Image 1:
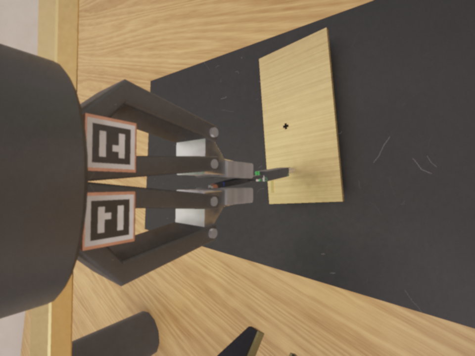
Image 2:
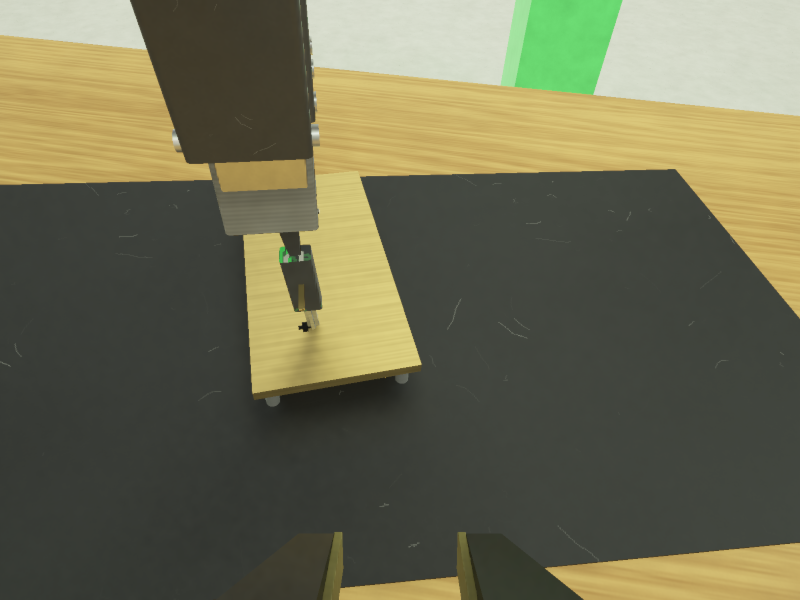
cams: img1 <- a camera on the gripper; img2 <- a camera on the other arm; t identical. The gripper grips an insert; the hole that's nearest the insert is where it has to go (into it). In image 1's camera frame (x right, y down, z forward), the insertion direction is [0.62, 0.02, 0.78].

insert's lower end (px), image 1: (292, 169)
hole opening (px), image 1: (289, 170)
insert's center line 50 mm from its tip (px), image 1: (254, 177)
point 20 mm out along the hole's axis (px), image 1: (276, 169)
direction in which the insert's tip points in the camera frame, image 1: [0.67, -0.13, 0.74]
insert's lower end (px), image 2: (313, 324)
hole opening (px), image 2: (305, 326)
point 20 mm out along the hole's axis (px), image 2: (300, 289)
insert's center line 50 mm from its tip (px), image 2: (290, 237)
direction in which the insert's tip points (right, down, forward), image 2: [0.01, 0.57, 0.82]
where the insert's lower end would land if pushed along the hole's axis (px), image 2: (313, 325)
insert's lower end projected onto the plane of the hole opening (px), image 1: (292, 169)
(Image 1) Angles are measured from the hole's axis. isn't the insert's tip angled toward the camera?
yes
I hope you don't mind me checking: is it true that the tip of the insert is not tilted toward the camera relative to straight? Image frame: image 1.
No
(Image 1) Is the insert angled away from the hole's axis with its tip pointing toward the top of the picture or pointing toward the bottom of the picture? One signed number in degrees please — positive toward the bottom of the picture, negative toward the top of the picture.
-9
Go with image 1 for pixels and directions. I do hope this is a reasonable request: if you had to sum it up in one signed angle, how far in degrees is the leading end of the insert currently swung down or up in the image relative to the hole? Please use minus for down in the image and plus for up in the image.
+9°
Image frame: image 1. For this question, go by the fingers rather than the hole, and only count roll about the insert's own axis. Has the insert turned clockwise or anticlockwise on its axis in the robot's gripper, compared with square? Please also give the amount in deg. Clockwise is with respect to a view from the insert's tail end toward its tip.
Hard to tell from this view: somewhere between 20 degrees clockwise and 7 degrees anticlockwise. A closer look or another angle would help.
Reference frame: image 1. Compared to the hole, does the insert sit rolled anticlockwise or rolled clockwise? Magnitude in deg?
Hard to tell from this view: somewhere between 25 degrees clockwise and 3 degrees anticlockwise. I'd look again from closer, or from another side.
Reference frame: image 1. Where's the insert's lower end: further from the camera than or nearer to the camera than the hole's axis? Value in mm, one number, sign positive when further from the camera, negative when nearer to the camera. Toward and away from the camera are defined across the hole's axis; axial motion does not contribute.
-3
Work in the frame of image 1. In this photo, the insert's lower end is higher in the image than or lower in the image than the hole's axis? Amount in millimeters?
higher, 1 mm
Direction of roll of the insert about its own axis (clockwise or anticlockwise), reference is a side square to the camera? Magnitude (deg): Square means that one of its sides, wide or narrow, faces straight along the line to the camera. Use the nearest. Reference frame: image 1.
Can't tell exactly from this view: somewhere between 28 degrees clockwise and 21 degrees anticlockwise. I'd look again from closer, or from another side.
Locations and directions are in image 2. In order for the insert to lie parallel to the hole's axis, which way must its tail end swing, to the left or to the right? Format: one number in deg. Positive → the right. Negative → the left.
4
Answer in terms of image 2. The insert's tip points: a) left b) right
b
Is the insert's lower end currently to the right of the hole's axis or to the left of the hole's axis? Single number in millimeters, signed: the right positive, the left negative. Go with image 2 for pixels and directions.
3
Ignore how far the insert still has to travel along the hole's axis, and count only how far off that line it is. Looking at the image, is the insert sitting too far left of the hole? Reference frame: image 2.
No
